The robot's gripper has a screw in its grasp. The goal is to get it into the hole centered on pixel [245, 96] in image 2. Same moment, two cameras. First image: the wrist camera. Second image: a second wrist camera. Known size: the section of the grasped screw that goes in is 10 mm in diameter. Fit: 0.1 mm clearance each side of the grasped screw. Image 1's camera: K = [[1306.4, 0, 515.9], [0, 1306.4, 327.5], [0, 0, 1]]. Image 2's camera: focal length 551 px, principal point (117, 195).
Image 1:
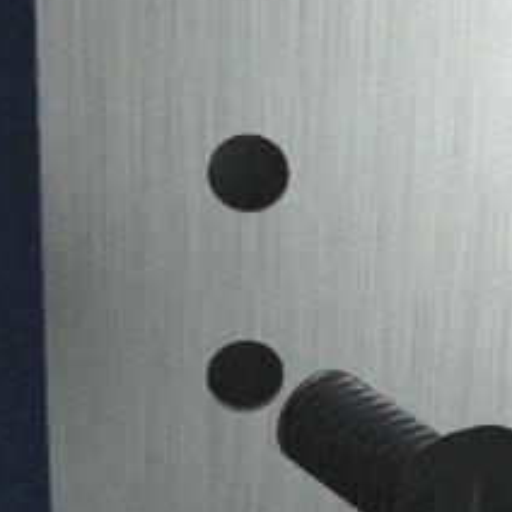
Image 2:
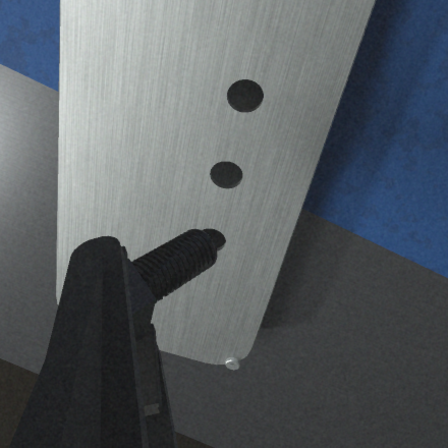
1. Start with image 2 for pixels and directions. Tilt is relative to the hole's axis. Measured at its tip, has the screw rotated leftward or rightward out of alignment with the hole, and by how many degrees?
Rightward, 29°
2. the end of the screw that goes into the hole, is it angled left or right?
right
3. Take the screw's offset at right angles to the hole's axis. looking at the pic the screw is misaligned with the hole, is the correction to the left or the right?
to the right
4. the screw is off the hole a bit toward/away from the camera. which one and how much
away, 14.7 mm
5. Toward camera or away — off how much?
14.7 mm away from the camera.
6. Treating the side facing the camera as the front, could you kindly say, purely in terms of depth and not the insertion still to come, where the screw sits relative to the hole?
Behind it
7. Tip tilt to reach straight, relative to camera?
8° toward the camera.
